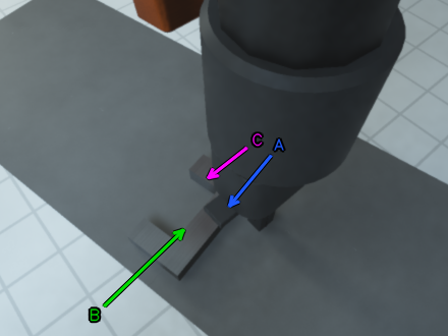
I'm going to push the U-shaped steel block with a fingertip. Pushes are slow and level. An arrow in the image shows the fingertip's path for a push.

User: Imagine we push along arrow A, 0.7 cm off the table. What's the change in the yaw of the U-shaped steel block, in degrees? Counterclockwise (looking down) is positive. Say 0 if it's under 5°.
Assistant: -12
